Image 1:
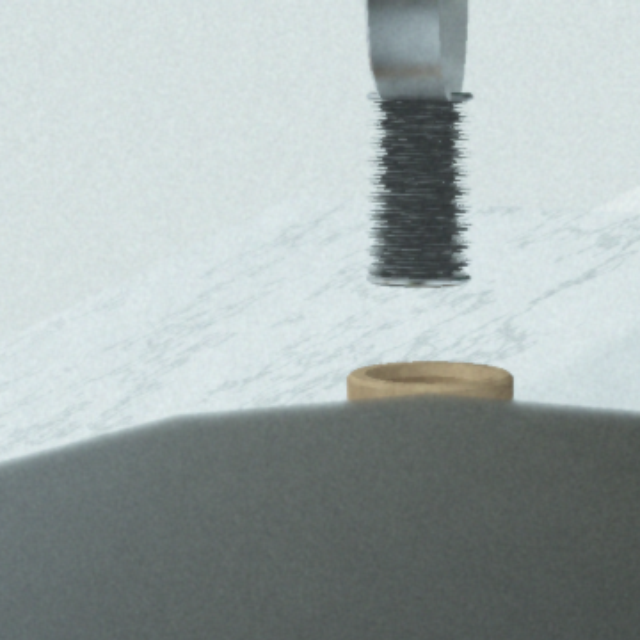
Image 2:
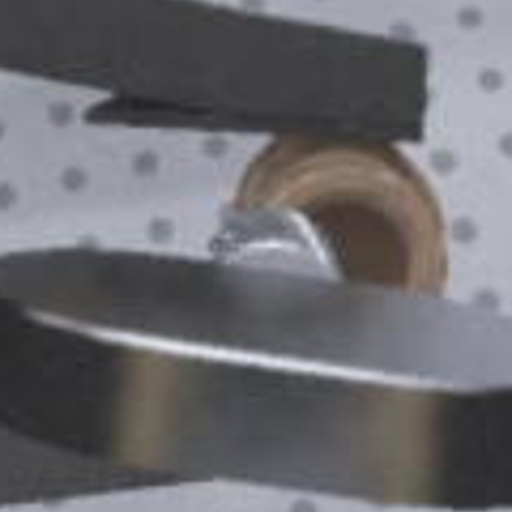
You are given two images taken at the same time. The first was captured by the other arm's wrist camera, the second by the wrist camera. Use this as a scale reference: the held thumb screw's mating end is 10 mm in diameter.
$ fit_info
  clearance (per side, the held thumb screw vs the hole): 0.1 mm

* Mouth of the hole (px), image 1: (430, 372)
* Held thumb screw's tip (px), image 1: (418, 282)
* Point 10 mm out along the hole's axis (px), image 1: (430, 268)
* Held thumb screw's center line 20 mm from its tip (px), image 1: (420, 56)
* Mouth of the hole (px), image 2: (347, 268)
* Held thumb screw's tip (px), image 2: (268, 270)
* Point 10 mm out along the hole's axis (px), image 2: (355, 291)
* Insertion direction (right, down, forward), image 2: [-0.01, 0.05, 1.00]
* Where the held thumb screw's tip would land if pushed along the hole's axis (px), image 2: (267, 250)
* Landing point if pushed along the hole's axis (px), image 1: (418, 383)
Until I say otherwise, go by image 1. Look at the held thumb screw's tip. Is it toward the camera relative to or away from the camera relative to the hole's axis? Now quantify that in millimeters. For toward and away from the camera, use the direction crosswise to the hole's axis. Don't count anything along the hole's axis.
Toward, 6 mm
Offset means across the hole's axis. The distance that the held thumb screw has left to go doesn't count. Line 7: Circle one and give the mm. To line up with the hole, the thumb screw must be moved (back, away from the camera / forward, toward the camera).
Back, away from the camera, 6 mm
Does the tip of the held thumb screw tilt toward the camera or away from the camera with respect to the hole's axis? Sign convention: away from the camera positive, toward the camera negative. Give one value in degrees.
0
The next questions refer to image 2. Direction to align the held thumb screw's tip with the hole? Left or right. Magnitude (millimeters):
Right, 6 mm
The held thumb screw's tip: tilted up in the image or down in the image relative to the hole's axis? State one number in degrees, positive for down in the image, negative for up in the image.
-1
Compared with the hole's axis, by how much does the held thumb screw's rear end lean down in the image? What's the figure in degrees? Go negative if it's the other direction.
1
